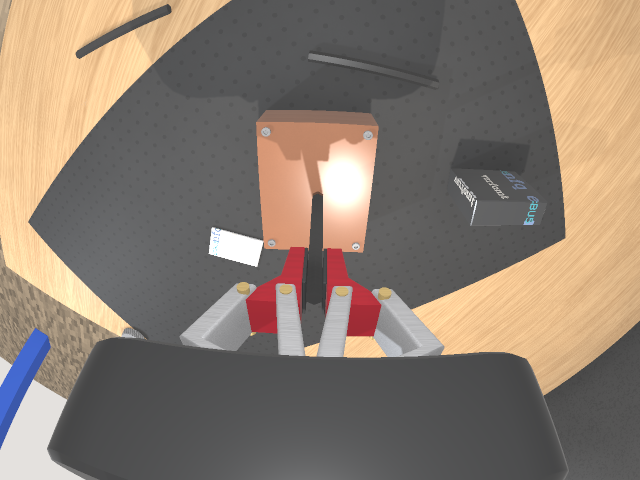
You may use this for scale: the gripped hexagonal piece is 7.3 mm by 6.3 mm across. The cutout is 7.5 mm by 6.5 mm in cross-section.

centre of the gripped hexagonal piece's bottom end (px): (317, 198)
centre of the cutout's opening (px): (317, 196)
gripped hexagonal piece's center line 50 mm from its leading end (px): (315, 249)
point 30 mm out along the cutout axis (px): (316, 223)
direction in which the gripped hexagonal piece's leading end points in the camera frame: [0.01, -0.58, 0.82]
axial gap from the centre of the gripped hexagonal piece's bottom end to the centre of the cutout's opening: 3 mm
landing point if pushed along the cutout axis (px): (317, 196)
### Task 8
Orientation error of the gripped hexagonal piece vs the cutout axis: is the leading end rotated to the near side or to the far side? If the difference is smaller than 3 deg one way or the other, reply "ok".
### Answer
ok
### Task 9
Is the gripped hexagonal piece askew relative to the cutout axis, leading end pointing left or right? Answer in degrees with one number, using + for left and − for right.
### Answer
0
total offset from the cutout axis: 0 mm
